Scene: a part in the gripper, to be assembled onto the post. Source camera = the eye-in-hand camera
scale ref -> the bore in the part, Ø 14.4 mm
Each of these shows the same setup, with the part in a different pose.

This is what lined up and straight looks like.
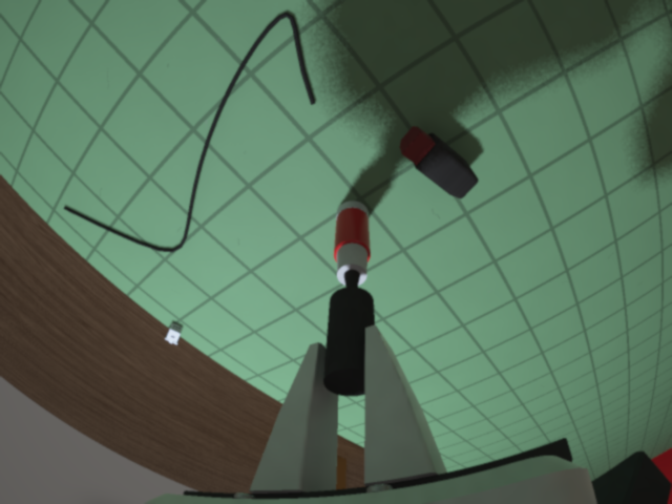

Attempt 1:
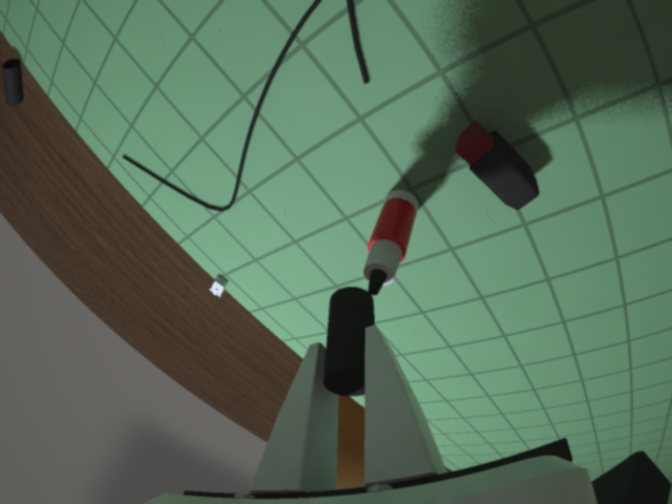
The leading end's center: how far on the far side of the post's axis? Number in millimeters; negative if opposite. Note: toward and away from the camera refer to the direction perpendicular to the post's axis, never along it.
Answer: 6

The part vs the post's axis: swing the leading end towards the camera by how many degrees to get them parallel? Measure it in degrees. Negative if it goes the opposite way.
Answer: 10

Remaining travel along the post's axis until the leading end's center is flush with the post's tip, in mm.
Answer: 3 mm

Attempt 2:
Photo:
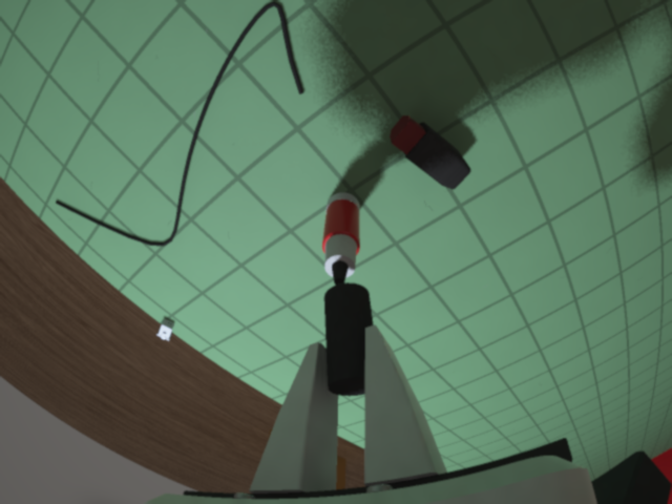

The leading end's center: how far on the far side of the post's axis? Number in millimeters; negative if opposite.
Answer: 2

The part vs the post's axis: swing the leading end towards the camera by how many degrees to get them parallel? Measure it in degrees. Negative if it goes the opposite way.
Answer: -10

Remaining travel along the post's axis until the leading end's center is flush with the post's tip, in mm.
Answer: 6 mm
